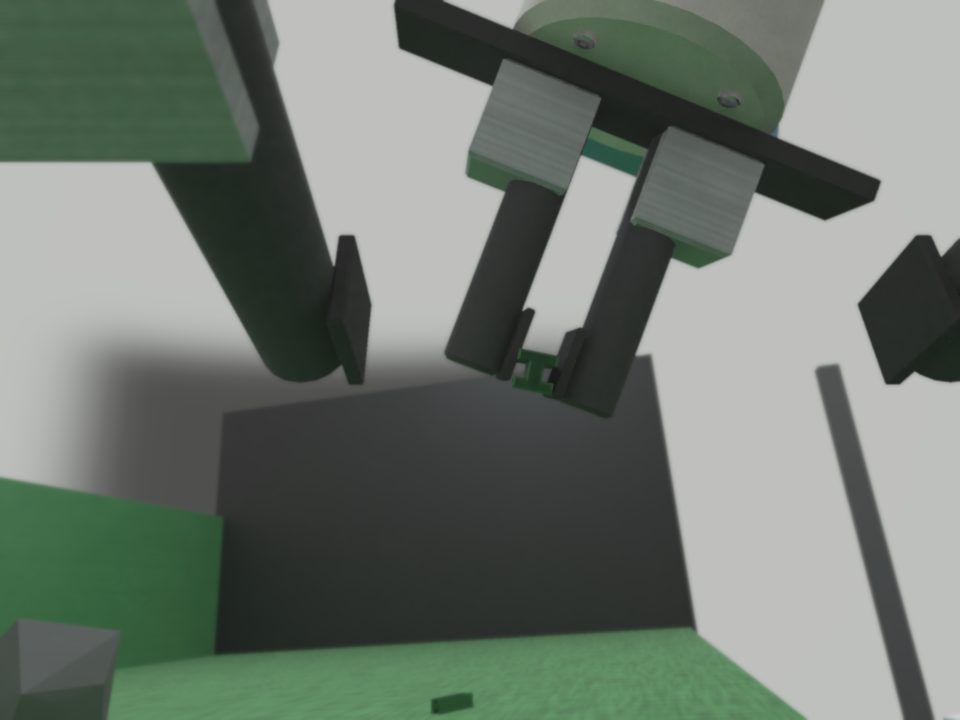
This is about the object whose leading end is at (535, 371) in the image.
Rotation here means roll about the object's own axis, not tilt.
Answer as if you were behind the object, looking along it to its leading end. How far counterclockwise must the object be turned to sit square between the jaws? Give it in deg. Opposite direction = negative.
9
